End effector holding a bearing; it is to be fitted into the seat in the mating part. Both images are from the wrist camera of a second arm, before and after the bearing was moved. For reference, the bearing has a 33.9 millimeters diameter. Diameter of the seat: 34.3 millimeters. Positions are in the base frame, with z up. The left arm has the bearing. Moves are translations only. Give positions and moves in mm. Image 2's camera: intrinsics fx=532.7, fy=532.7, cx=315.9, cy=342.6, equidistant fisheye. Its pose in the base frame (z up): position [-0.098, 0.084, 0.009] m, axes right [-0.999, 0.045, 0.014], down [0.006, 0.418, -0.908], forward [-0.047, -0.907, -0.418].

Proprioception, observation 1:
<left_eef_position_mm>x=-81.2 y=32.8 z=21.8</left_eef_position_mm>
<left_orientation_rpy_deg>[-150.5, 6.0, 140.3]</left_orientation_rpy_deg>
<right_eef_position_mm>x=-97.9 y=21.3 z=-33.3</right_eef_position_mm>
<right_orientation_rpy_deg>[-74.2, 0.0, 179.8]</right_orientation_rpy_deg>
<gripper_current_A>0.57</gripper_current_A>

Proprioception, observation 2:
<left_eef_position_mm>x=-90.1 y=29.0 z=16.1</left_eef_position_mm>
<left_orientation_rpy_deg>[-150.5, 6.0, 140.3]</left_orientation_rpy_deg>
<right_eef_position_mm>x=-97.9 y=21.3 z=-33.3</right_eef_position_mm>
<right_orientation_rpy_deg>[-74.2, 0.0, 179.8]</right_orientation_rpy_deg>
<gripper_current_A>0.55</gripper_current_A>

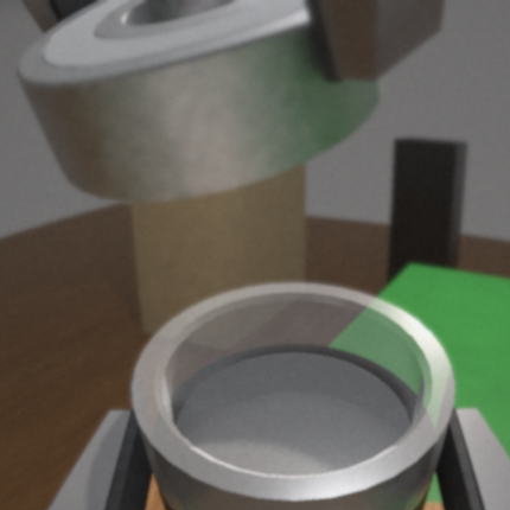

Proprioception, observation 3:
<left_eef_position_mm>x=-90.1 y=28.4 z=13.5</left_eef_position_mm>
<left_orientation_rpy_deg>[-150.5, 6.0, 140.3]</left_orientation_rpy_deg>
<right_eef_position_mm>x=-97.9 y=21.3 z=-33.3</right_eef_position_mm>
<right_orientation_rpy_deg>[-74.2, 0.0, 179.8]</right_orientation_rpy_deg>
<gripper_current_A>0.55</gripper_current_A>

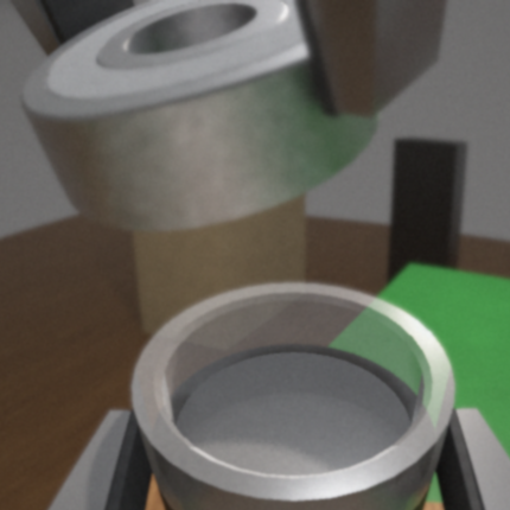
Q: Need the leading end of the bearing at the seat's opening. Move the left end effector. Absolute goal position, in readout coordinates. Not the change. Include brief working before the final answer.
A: Now at x=-90.1 y=28.4 z=13.5
Move by x=-8.1 y=-4.5 z=-30.5
x: -90.1 - 8.1 = -98.2
y: 28.4 - 4.5 = 23.9
z: 13.5 - 30.5 = -17.0
Answer: x=-98.2 y=23.9 z=-17.0
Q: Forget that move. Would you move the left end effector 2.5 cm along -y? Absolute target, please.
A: x=-90.1 y=3.4 z=13.5
